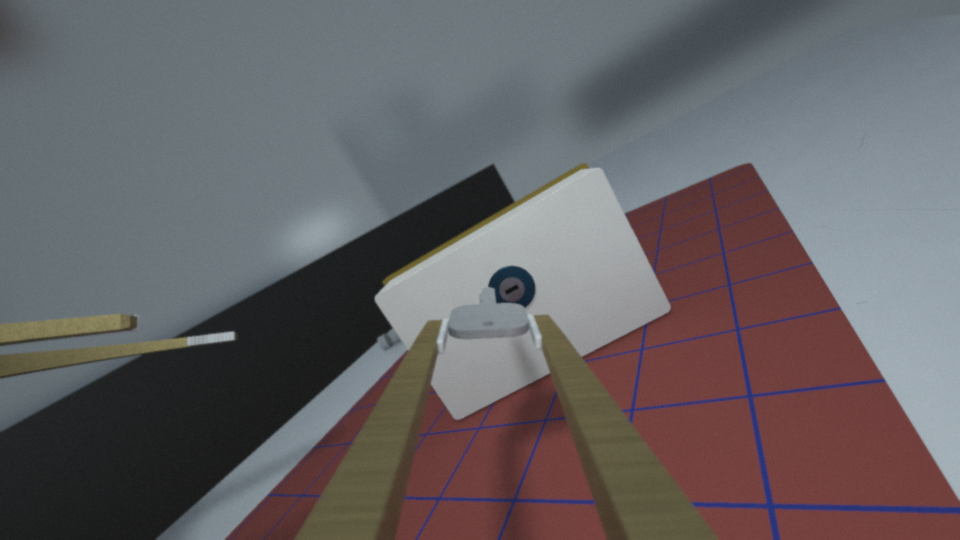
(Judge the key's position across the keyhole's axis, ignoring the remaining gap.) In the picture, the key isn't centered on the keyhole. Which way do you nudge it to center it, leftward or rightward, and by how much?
Rightward, 11.9 mm
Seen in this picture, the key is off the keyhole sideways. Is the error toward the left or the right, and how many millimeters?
Toward the left, 11.9 mm
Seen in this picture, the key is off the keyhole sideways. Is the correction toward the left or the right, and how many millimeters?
Toward the right, 11.9 mm
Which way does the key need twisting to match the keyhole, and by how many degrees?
Counterclockwise, 27°
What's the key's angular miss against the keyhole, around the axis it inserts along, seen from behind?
27 degrees clockwise
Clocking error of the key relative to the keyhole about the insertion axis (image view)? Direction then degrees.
CW 27 deg
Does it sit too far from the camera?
No.
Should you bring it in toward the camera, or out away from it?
Out away from it
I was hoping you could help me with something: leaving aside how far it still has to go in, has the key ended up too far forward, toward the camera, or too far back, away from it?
forward
